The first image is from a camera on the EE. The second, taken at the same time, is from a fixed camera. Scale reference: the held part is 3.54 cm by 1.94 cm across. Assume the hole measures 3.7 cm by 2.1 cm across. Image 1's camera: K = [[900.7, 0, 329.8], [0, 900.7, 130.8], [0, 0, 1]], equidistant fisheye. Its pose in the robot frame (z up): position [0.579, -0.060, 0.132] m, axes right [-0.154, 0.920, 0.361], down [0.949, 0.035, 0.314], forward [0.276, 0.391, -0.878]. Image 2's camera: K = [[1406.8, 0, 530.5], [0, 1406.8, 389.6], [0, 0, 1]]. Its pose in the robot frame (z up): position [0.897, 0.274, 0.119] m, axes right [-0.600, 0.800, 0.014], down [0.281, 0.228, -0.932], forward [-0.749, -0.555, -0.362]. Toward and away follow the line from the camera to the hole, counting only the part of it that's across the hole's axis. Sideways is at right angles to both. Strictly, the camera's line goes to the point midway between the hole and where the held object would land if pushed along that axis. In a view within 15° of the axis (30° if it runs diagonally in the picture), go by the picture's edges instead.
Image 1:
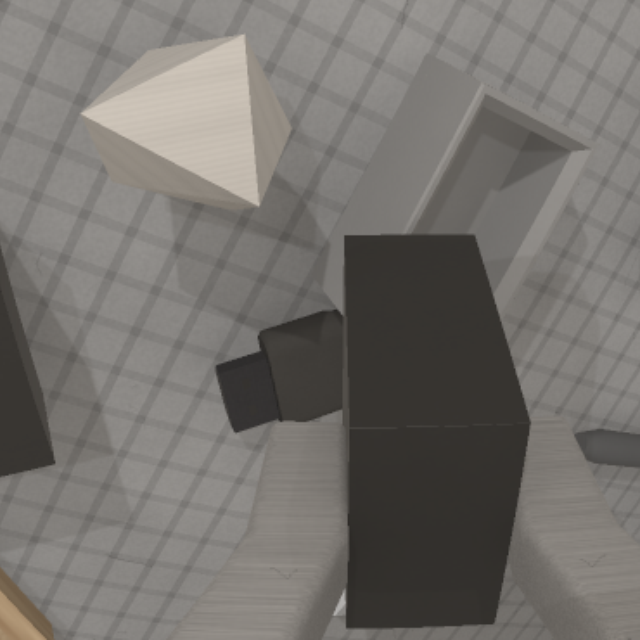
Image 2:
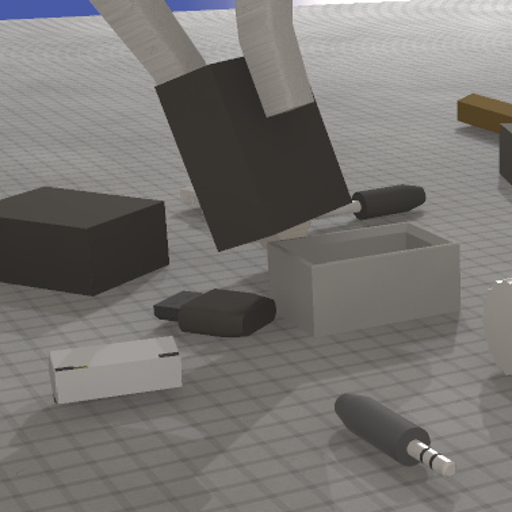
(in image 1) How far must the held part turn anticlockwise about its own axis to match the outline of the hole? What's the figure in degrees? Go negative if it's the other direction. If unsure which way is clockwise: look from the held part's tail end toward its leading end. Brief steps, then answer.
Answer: Across its leading end, its midline runs from (343, 334) to (466, 332)
Matched to the hole, that would run from (351, 308) to (456, 357)
So it's rolled about 29° anticlockwise
=> -29

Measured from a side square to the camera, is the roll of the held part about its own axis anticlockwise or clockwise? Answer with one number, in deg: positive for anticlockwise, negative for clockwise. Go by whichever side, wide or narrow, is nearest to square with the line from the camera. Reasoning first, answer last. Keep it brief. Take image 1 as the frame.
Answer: Across its leading end, its midline runs from (343, 334) to (466, 332)
Square to the camera, that would run from (343, 341) to (466, 325)
So it's rolled about 8° clockwise
=> -8

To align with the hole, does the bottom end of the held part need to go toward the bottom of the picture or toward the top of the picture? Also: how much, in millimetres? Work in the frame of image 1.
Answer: Up, 19.9 mm

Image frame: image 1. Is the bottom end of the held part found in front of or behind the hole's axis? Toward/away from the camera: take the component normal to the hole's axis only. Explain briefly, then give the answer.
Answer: Image 1: leading end at (405, 333), hole at (481, 234)
Image 2: leading end at (287, 226), hole at (363, 242)
Let g be the gap along the axis, d the offset away from image 1's camera, and s the offset downward in image 1
s ≈ 19.9 mm
In image 1 it looks 0.7 mm out along the axis: 0.65 g + 0.76 d - 0.08 s = 0.7
In image 2 it looks 4.4 mm out along the axis: 0.97 g - 0.26 d - 0.03 s = 4.4
Solving: g = 4.8 mm, d = -1.1 mm
=> In front

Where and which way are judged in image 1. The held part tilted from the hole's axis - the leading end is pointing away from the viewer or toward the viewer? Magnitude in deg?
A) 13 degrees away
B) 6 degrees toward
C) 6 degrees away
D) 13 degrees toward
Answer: A

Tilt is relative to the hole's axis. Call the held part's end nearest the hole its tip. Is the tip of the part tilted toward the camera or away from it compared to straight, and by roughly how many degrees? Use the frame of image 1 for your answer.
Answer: Away from the camera, 13°

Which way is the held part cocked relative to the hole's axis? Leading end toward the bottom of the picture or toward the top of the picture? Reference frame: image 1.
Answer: Up
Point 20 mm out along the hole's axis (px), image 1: (549, 290)
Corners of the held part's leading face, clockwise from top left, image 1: (344, 234), (474, 233), (458, 418), (342, 420)
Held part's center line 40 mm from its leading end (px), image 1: (427, 515)
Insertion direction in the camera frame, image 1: [-0.36, -0.31, 0.88]
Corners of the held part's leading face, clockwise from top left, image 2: (218, 252), (299, 219), (352, 202), (273, 235)
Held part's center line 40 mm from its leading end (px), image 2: (232, 79)
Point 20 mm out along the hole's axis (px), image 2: (361, 168)
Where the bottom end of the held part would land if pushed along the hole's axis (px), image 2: (288, 245)
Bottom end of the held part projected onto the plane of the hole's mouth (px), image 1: (391, 318)

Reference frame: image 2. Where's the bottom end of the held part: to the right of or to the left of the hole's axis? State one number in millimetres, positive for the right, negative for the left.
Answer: -19.9

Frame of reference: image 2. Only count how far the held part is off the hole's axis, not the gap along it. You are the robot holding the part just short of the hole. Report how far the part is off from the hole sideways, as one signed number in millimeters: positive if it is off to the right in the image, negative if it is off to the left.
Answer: -19.9 mm

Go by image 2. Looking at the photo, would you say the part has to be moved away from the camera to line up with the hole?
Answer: Yes

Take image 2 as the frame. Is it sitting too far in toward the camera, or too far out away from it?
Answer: Too far in toward the camera

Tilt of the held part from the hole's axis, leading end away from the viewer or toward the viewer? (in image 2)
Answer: Toward

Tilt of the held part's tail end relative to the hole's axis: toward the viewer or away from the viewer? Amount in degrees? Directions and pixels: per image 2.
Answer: Away, 11 degrees
